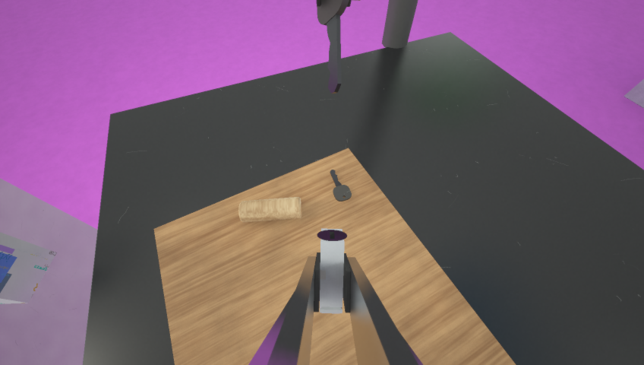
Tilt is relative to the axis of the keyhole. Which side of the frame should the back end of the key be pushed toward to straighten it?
Right
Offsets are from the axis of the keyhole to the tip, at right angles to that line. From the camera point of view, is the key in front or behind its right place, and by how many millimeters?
Behind, 4.4 mm
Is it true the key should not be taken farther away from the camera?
Yes
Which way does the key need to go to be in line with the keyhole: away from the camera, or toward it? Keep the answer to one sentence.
It needs to go toward the camera.
